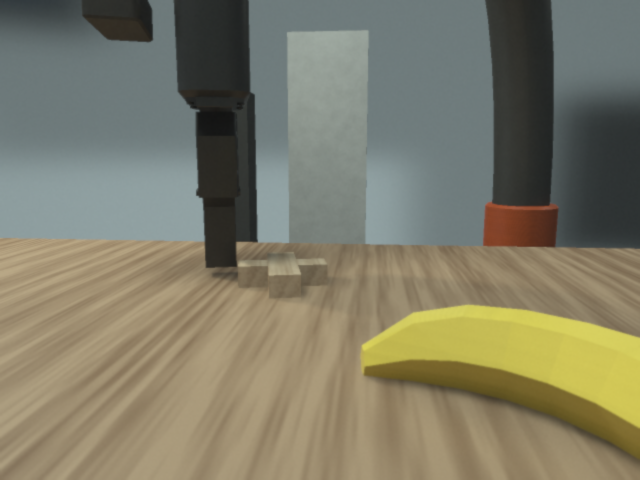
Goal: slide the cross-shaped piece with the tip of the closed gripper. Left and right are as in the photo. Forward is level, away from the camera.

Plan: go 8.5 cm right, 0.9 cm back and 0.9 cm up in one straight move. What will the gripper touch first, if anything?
The cross-shaped piece
